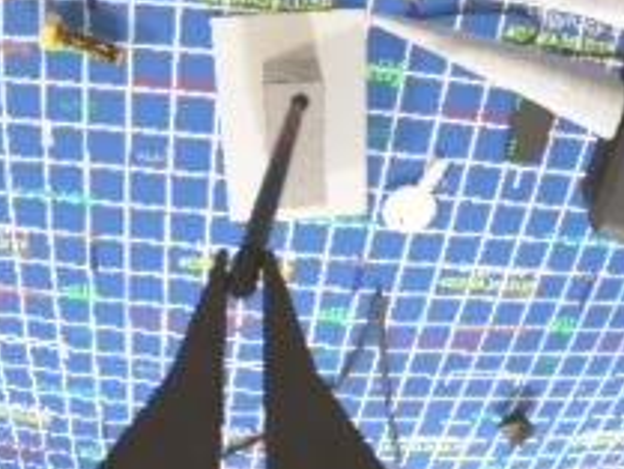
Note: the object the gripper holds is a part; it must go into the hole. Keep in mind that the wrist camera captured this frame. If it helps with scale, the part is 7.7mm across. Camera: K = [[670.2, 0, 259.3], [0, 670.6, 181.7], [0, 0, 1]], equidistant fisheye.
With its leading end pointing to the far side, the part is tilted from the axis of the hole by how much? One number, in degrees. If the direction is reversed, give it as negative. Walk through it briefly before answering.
Leading end at x=298, y=102
50 mm back along its center line: x=285, y=143
If it were straight, that would be at x=305, y=151
The difference has a component of 9.9 px to the near side
At about 2.42 px/mm, that's 9.9 / 2.42 = 4.1 mm
Its rear end leans asin(4.1 / 50) = 5° that way, so its leading end points to the far side
Answer: 5
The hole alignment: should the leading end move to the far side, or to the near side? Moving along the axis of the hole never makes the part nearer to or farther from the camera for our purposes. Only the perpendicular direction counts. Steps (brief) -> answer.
Leading end at x=298, y=102, hole at x=300, y=103
Gap along the axis ≈ 6.5 mm
Pushed straight in, it lands at x=297, y=96
Its miss has a component of 6.4 px to the near side
Scale that way ≈ 2.06 px/mm
Offset = 6.4 / 2.06 = 3.1 mm
Answer: far side
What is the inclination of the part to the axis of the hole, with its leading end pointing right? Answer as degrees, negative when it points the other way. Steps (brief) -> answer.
Leading end at x=298, y=102
50 mm back along its center line: x=285, y=143
If it were straight, that would be at x=305, y=151
The difference has a component of 18.4 px left
At about 2.68 px/mm, that's 18.4 / 2.68 = 6.9 mm
Its rear end leans asin(6.9 / 50) = 8° that way, so its leading end points right
Answer: 8
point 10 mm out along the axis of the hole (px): x=301, y=111
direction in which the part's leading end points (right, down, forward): [0.15, -0.42, 0.90]
